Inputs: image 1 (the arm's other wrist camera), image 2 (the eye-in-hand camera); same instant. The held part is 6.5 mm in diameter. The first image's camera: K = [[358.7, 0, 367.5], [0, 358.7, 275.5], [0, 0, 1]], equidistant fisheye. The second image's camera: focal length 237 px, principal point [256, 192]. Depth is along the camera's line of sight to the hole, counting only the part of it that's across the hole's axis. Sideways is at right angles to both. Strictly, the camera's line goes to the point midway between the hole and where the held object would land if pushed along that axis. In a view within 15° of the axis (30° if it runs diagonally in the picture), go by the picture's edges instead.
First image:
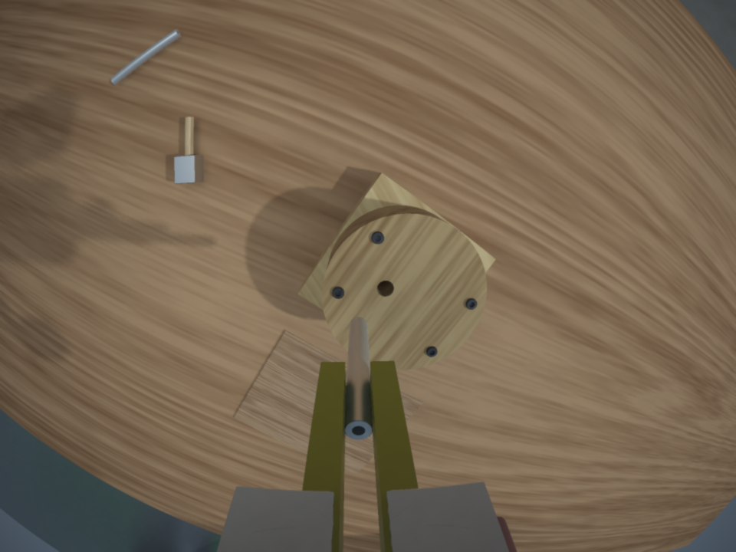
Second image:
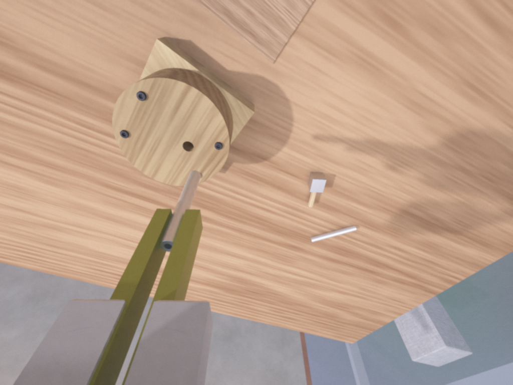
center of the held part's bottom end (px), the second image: [195, 175]
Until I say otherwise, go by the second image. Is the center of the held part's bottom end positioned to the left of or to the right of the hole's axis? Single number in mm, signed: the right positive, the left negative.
11.1
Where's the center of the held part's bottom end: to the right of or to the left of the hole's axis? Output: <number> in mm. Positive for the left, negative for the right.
-11.1
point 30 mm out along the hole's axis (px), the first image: [391, 315]
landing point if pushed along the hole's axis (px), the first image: [357, 289]
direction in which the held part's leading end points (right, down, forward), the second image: [-0.01, -0.58, 0.82]
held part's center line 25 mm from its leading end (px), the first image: [358, 362]
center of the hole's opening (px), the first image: [385, 288]
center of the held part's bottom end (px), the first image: [358, 324]
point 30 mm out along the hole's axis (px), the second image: [176, 168]
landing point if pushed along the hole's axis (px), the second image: [206, 146]
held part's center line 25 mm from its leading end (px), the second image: [185, 201]
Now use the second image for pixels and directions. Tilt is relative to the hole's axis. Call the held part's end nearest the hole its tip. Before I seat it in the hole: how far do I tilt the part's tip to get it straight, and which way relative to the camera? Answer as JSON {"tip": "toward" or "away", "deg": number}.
{"tip": "toward", "deg": 2}
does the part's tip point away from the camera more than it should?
yes
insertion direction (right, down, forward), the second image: [0.00, -0.60, 0.80]
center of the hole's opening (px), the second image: [188, 146]
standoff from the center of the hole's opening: 37.5 mm
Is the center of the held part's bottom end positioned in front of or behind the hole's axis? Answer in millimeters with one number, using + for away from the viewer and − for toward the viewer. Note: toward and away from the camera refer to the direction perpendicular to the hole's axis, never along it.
-6.2
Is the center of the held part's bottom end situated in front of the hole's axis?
yes
